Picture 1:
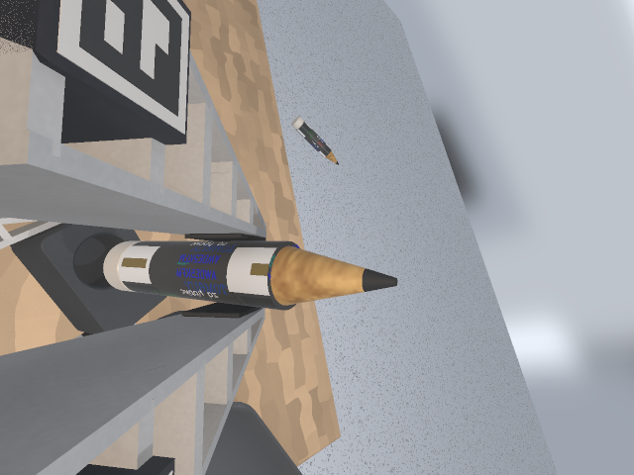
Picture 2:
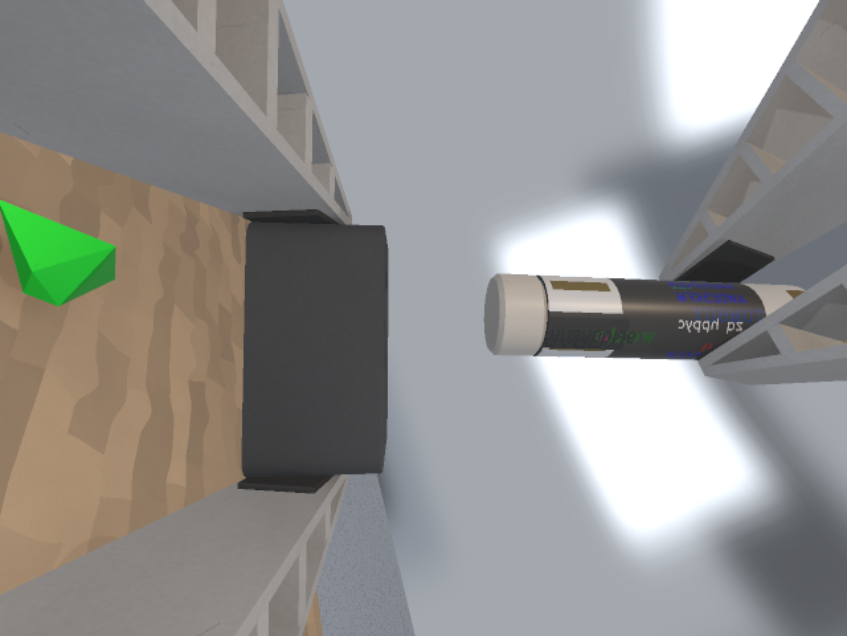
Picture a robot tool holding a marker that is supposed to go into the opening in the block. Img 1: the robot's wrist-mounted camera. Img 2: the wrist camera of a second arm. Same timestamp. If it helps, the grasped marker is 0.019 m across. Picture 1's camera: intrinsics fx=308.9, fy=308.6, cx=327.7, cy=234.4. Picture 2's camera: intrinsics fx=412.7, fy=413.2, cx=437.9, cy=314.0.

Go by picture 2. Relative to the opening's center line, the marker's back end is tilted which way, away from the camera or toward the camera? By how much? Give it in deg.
0°

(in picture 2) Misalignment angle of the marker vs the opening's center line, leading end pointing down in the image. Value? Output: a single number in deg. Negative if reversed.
-1

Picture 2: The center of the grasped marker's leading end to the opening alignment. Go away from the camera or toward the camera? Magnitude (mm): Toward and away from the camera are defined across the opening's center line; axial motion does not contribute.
away, 5.0 mm
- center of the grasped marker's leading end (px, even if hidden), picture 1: (128, 265)
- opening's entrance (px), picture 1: (107, 260)
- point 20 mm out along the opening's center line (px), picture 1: (134, 260)
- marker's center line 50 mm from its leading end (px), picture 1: (225, 271)
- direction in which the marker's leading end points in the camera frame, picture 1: [-0.89, 0.01, 0.45]
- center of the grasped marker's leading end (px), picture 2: (491, 314)
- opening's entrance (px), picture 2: (386, 319)
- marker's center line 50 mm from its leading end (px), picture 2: (694, 320)
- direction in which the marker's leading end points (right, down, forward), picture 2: [-1.00, -0.03, -0.08]
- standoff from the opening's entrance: 24.4 mm
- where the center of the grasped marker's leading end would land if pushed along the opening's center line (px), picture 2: (385, 313)
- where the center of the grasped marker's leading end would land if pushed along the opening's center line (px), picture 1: (94, 264)
